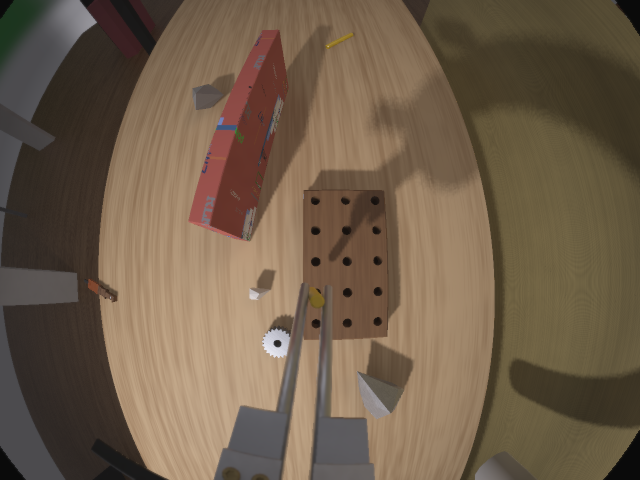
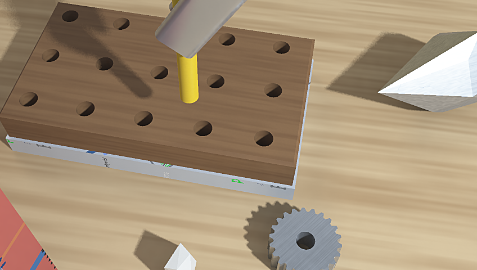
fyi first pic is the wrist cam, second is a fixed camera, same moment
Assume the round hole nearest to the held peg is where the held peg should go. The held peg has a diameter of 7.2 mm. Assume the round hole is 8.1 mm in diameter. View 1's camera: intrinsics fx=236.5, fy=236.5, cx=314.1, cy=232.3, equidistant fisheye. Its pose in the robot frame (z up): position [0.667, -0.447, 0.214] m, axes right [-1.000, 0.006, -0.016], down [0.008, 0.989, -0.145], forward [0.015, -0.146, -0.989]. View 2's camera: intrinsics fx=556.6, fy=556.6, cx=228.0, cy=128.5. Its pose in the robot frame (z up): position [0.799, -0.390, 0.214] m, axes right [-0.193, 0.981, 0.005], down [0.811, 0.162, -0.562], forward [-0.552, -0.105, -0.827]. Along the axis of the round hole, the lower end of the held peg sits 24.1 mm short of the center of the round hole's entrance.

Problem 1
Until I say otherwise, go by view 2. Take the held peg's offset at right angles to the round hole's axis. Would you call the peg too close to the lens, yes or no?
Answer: Yes
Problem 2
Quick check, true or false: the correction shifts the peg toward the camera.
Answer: False
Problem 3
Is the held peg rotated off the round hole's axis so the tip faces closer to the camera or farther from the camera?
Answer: closer
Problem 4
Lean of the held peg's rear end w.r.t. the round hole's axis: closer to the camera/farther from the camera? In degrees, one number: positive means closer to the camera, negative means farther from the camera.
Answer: -5
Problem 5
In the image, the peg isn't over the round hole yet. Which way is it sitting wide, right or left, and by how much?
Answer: Left, 5 mm
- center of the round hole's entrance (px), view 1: (316, 293)
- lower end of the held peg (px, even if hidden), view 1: (311, 291)
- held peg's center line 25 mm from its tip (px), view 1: (313, 295)
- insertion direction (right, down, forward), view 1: [0.02, 0.15, 0.99]
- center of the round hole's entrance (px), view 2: (202, 128)
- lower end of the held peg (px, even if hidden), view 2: (189, 98)
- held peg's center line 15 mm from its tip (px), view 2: (187, 70)
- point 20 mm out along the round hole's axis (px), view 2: (201, 99)
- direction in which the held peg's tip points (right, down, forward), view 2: [-0.01, 0.63, 0.78]
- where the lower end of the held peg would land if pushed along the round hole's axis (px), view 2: (192, 132)
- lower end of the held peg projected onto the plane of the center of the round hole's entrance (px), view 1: (312, 288)
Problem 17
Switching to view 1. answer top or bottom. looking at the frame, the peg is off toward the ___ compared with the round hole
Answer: top
